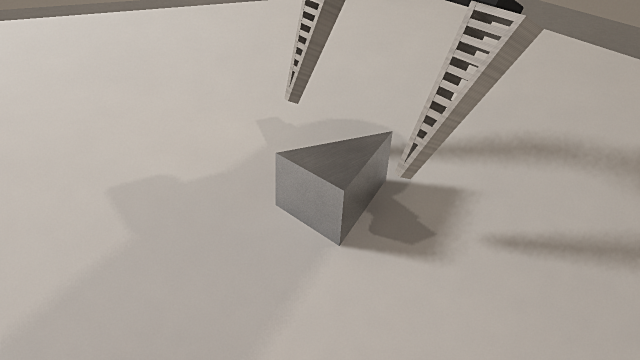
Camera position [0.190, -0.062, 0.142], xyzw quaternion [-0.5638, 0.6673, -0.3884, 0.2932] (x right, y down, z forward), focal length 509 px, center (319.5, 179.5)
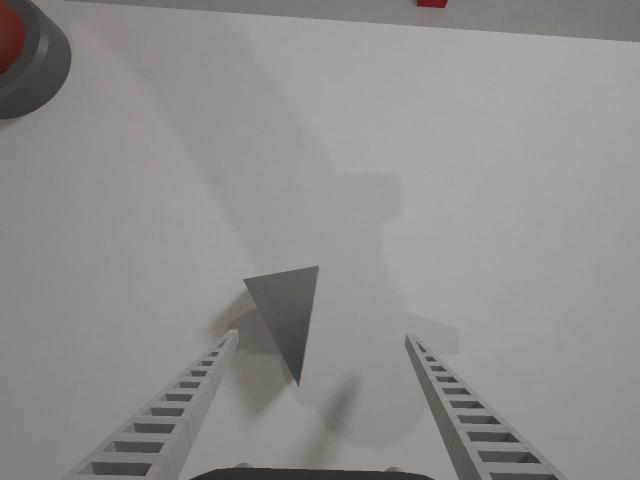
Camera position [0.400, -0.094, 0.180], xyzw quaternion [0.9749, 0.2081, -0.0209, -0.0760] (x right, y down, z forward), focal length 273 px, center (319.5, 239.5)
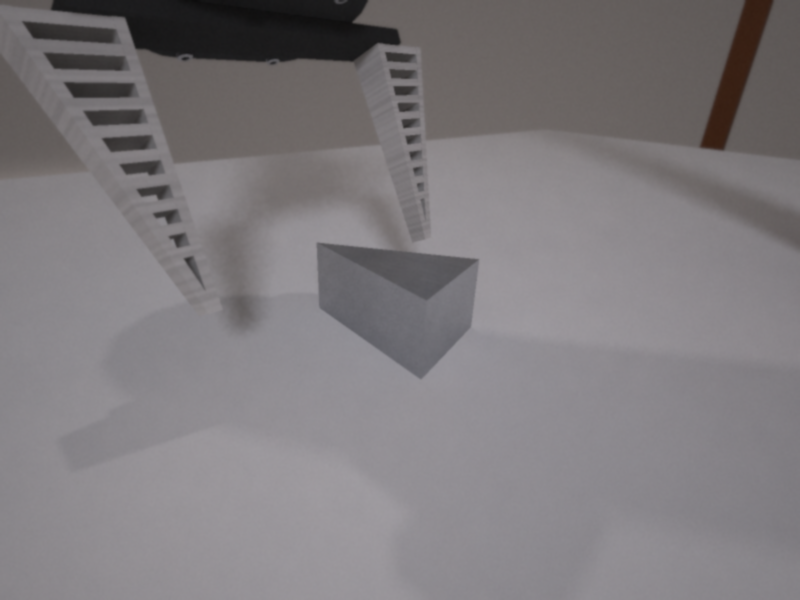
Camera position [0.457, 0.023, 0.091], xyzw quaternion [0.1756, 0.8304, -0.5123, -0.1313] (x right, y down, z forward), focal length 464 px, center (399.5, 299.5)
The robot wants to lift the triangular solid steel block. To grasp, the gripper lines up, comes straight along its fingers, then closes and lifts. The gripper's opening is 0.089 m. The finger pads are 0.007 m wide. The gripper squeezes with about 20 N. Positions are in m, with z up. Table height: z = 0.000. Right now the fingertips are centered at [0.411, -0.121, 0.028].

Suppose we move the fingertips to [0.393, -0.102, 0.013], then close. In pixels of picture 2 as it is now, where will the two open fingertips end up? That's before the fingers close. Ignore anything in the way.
[233, 289] and [381, 291]

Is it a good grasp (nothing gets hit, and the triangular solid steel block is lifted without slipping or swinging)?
Yes.

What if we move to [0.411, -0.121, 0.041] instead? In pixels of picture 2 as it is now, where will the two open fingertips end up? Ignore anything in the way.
[230, 340] and [412, 344]

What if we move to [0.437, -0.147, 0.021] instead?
[264, 399] and [429, 403]
